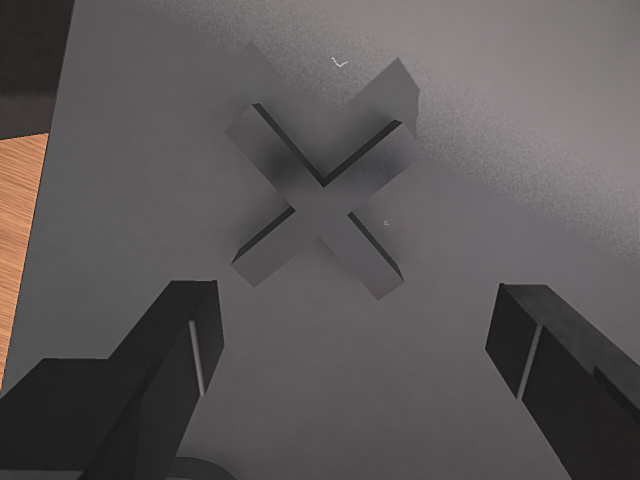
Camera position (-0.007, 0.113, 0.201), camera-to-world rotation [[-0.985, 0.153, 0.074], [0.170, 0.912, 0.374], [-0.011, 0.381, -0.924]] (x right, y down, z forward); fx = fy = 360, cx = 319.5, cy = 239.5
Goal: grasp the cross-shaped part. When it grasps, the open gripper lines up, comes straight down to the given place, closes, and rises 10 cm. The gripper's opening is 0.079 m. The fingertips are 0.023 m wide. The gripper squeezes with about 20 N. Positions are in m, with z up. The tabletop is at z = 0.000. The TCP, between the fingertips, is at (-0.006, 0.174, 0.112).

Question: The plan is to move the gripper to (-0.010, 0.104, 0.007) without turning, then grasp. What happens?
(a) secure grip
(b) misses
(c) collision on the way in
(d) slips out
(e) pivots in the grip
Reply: b

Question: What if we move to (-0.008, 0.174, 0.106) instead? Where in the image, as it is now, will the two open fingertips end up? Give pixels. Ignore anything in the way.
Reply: (230, 302) and (488, 305)

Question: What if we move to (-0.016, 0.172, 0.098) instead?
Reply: (261, 278) and (505, 280)

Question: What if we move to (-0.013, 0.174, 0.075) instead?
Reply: (263, 257) and (468, 259)

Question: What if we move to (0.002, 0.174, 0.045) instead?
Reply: (242, 234) and (412, 236)

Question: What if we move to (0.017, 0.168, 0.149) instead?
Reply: (46, 414) and (451, 419)
